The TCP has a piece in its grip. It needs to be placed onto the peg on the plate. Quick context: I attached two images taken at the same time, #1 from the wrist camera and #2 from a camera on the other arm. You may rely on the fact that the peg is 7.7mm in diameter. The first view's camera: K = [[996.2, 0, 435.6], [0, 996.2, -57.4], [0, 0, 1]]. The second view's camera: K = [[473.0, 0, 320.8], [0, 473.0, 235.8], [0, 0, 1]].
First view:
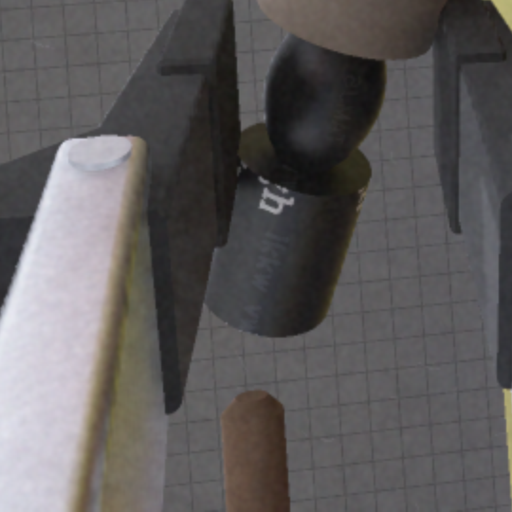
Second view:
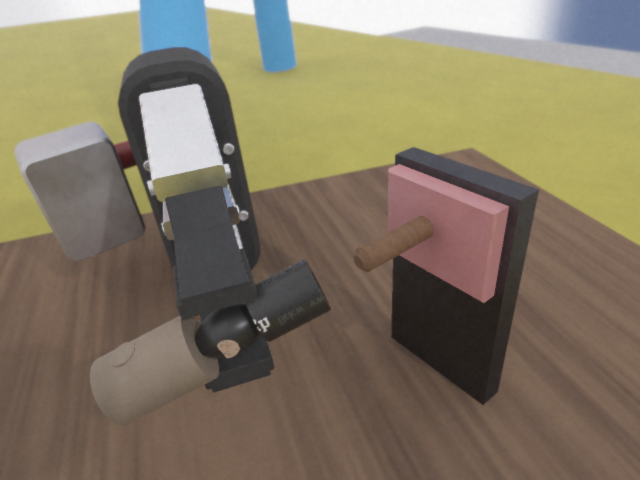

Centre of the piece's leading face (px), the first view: (264, 292)
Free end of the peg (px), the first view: (251, 395)
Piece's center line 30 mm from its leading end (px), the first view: (328, 76)
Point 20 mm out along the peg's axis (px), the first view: (241, 232)
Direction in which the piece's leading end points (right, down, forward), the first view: [-0.29, 0.92, 0.26]
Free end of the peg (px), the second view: (358, 262)
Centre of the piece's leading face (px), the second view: (318, 284)
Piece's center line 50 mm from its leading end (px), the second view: (161, 365)
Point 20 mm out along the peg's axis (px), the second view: (303, 292)
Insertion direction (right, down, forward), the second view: [0.78, -0.37, 0.50]
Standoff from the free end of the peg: 13.0 mm
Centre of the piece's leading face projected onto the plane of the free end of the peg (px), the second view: (352, 265)
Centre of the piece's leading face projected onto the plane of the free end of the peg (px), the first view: (271, 401)
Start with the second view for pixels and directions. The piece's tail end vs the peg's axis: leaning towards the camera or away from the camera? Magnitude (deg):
Away, 29 degrees
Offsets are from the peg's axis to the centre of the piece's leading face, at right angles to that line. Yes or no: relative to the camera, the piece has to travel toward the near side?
Yes
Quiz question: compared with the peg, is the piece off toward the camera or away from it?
Away from it
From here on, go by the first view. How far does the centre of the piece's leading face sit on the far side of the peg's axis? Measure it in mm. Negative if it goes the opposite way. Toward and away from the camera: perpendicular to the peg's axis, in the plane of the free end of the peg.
-3.1
